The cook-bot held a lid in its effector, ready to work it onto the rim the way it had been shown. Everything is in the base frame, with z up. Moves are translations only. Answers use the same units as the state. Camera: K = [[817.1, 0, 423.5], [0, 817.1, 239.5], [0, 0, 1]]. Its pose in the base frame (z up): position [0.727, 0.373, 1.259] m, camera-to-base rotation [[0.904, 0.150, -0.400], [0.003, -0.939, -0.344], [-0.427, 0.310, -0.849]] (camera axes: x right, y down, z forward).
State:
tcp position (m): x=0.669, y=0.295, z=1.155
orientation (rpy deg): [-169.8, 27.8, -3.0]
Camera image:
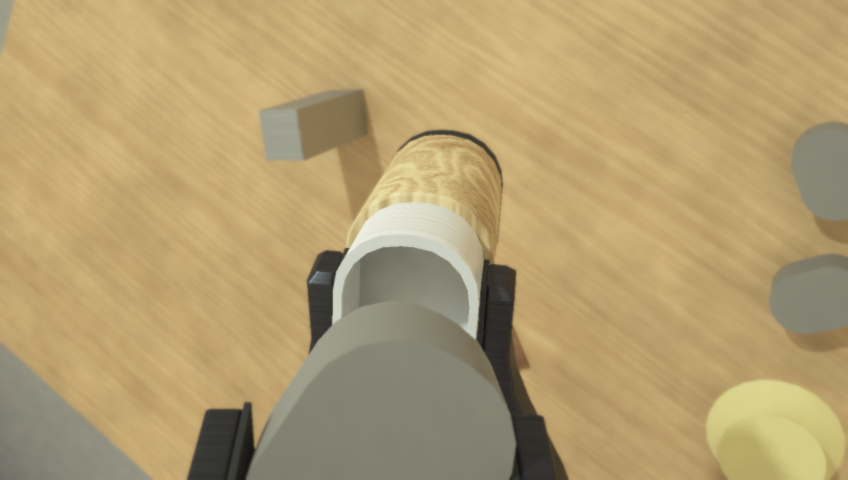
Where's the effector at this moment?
x=0.669, y=0.295, z=1.155
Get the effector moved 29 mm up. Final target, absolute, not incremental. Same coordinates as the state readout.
x=0.669, y=0.295, z=1.184
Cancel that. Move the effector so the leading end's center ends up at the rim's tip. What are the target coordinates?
x=0.660, y=0.299, z=1.127
